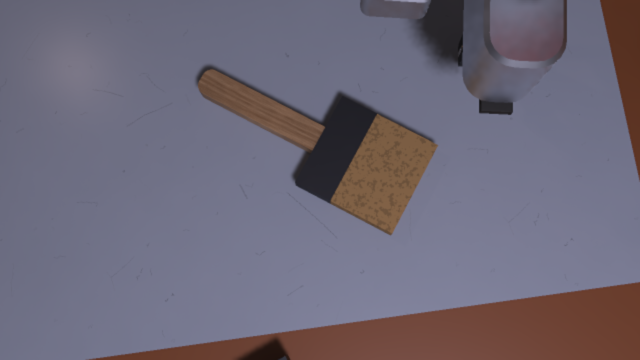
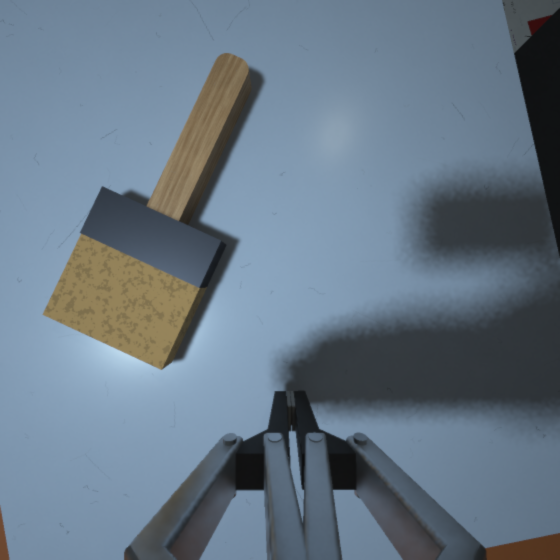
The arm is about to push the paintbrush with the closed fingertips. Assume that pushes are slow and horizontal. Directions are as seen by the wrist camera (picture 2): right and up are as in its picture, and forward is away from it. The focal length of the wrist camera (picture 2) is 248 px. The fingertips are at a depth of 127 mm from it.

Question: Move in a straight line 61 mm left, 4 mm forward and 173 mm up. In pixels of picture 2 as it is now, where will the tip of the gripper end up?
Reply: (173, 70)

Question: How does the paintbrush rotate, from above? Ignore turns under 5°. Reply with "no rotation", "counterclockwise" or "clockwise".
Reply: counterclockwise

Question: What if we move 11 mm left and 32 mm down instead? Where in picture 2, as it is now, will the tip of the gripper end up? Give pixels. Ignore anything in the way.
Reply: (268, 465)

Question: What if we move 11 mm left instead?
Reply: (269, 402)
